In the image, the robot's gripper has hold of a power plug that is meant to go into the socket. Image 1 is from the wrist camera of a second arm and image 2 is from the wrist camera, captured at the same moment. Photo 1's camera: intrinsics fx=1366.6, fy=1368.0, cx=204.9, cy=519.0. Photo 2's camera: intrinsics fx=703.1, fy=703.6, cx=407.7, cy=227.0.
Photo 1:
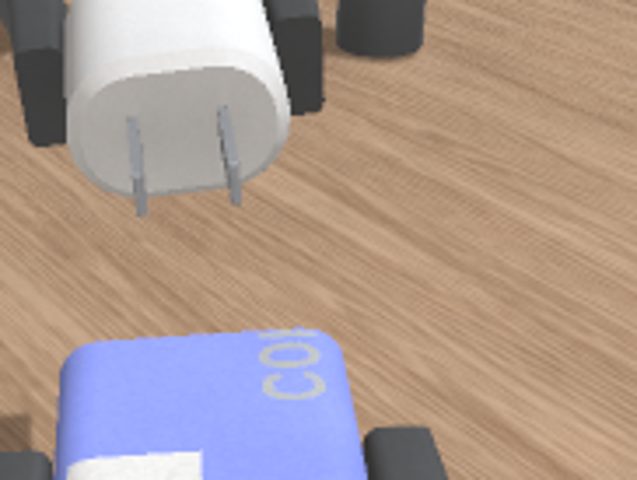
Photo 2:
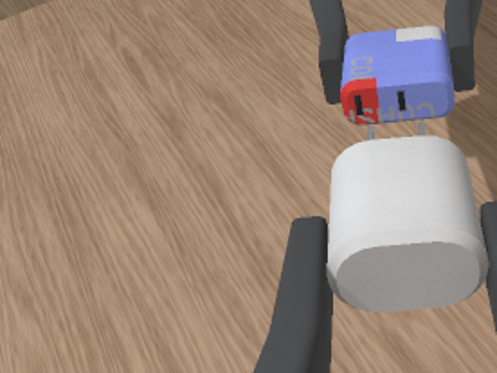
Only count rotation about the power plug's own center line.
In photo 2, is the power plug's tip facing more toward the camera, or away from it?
Away
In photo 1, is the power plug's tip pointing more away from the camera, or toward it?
Toward
